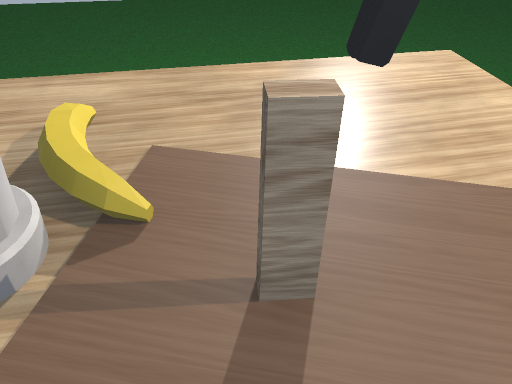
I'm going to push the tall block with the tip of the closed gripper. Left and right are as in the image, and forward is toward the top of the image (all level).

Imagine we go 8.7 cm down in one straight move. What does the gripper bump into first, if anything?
Nothing
